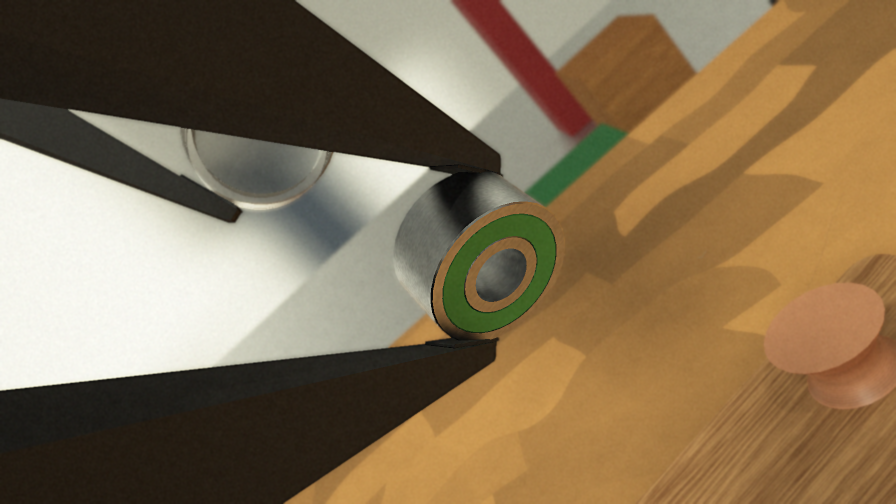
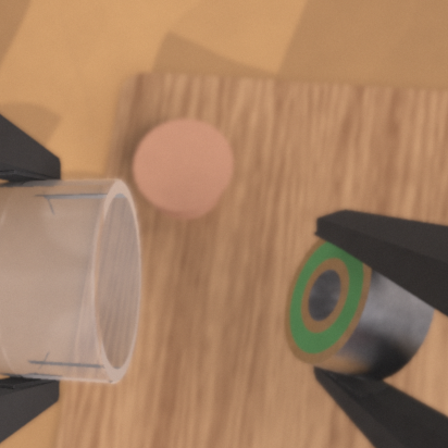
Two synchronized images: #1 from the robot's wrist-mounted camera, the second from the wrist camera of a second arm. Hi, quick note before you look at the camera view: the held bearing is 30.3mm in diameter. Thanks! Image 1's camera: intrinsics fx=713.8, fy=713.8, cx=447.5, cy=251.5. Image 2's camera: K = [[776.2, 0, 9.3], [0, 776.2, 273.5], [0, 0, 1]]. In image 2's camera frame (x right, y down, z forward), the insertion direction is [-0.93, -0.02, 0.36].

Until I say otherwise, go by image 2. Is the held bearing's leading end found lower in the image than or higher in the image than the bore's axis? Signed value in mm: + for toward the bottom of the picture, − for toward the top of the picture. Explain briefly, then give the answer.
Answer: Leading end at (324, 295), bore at (120, 281)
Gap along the axis ≈ 33.4 mm
Pushed straight in, it lands at (167, 291)
Its miss has a component of 9.1 px toward the bottom of the picture
Scale that way ≈ 4.95 px/mm
Offset = 9.1 / 4.95 = 1.8 mm
=> 1.8
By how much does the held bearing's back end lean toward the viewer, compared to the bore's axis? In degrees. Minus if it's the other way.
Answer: -31
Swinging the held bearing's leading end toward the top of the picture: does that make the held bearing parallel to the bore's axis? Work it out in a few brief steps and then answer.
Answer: Leading end at (324, 295)
10 mm back along its center line: (365, 307)
If it were straight, that would be at (375, 296)
The difference has a component of 11.4 px toward the bottom of the picture
At about 4.69 px/mm, that's 11.4 / 4.69 = 2.4 mm
Its back end leans asin(2.4 / 10) = 14° that way, so its leading end points toward the top of the picture
=> no
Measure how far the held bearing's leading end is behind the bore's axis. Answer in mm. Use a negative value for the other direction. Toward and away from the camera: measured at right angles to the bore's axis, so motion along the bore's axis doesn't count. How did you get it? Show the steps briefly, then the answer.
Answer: Leading end at (324, 295), bore at (120, 281)
Gap along the axis ≈ 33.4 mm
Pushed straight in, it lands at (167, 291)
Its miss has a component of 45.9 px away from the viewer
Scale that way ≈ 0.98 px/mm
Offset = 45.9 / 0.98 = 46.8 mm
=> 46.8
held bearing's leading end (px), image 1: (459, 238)
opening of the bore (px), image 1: (260, 128)
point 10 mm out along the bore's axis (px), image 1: (261, 120)
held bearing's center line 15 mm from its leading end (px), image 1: (501, 275)
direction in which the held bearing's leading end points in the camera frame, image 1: [-0.51, -0.47, 0.72]
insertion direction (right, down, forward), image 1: [-0.27, 0.00, 0.96]
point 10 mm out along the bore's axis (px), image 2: (178, 282)
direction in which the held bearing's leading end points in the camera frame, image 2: [-0.95, -0.27, -0.16]
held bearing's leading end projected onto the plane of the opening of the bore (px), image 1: (421, 241)
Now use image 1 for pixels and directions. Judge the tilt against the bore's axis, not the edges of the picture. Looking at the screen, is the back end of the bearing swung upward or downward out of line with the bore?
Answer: downward
